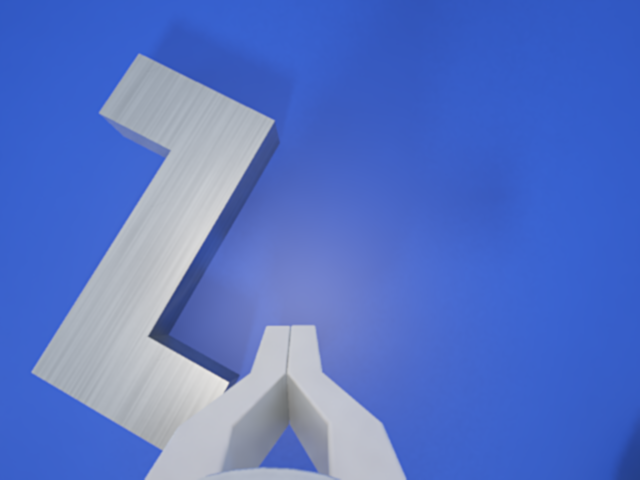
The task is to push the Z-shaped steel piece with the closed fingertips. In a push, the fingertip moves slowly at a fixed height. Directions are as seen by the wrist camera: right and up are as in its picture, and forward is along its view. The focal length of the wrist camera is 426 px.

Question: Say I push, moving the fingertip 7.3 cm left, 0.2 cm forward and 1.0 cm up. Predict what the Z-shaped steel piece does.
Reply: It slides, and turns clockwise by about 45° (seen from above).

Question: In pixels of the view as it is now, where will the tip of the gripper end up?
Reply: [72, 319]

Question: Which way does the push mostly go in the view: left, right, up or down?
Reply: left

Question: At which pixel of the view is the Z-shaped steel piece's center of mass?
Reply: [169, 244]

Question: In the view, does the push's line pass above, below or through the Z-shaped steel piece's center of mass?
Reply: Below it

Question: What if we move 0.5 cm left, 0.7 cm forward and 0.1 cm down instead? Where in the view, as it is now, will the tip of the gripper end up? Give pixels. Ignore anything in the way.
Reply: [279, 348]

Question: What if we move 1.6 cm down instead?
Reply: [291, 399]

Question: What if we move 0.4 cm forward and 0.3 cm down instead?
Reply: [292, 355]

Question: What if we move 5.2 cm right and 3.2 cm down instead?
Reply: [451, 447]
